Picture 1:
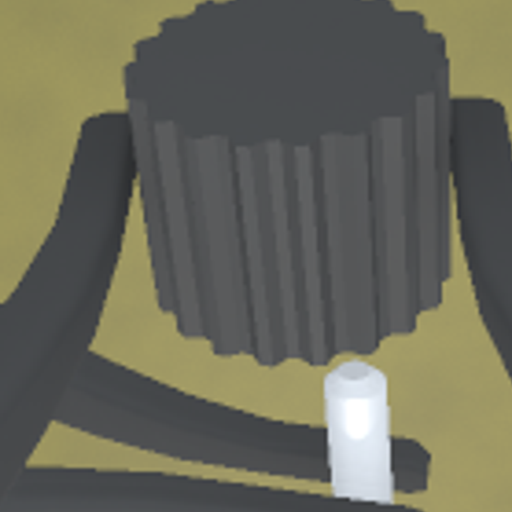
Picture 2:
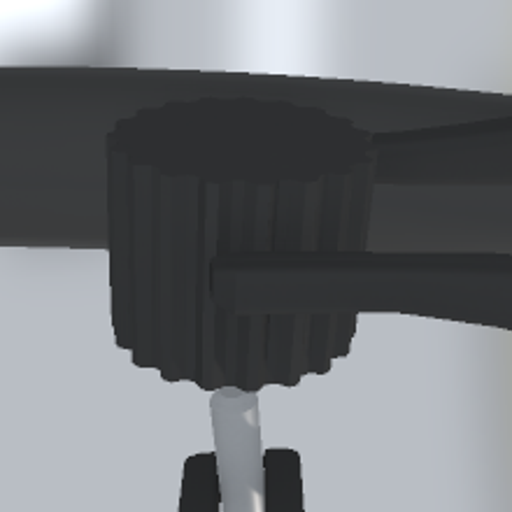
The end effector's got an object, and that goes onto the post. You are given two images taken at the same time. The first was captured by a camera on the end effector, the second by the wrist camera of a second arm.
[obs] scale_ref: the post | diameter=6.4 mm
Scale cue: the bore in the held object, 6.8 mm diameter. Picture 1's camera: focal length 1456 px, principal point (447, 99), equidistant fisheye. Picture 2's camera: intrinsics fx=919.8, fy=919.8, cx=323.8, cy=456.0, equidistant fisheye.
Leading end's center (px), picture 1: (302, 269)
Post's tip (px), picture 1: (354, 370)
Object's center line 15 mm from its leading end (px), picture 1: (291, 140)
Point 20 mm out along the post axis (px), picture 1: (343, 200)
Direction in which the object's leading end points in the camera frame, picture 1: [0.01, 0.86, 0.52]
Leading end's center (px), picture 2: (233, 323)
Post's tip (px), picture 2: (232, 390)
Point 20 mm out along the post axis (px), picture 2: (220, 254)
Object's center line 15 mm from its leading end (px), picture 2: (238, 207)
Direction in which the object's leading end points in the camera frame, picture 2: [-0.09, 0.78, 0.62]
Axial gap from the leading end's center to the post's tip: 12.9 mm
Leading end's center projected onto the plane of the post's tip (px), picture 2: (241, 409)
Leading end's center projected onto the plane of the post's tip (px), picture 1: (311, 376)
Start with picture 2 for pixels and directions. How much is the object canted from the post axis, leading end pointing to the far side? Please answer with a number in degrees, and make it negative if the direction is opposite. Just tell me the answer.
0
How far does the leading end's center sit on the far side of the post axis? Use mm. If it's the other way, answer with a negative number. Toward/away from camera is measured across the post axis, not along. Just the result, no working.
-4.4
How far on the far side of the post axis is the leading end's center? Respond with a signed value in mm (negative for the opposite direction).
-4.4
